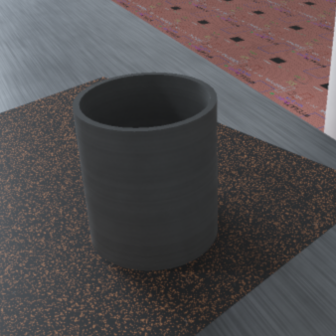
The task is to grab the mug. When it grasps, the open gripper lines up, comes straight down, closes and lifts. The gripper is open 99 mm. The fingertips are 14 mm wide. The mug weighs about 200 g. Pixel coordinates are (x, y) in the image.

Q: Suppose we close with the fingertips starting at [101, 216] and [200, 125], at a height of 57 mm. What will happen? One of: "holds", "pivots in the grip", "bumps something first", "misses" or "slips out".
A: bumps something first
